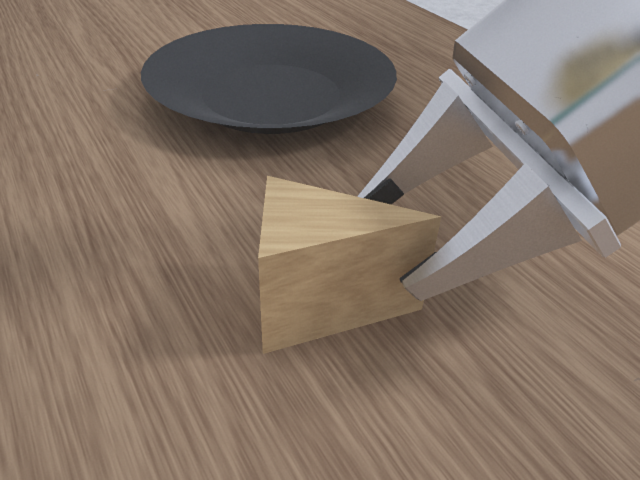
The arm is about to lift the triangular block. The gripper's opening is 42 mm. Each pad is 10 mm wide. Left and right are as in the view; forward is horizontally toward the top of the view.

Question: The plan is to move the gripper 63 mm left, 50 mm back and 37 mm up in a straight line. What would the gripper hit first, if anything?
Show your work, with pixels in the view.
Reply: Path of the gripper's tip: (385, 245) to (168, 253)
Height above the table: 23 mm to 60 mm
After 25 mm, a finger hits the triangular block at (315, 202).
Answer: The triangular block
